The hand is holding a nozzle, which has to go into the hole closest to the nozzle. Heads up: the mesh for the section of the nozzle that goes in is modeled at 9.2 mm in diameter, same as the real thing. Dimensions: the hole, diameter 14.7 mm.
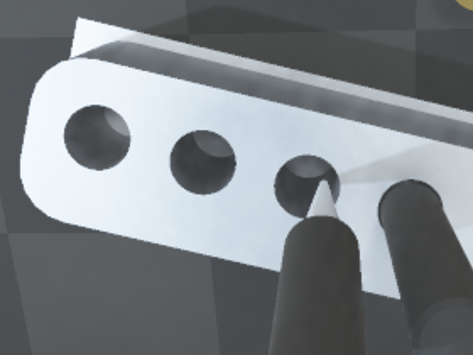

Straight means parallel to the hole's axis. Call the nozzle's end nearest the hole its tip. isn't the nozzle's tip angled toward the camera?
yes
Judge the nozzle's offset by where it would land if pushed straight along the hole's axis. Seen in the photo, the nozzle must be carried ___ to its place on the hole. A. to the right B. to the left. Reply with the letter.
B
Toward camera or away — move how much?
1.0 mm away from the camera.
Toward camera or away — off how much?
1.0 mm toward the camera.
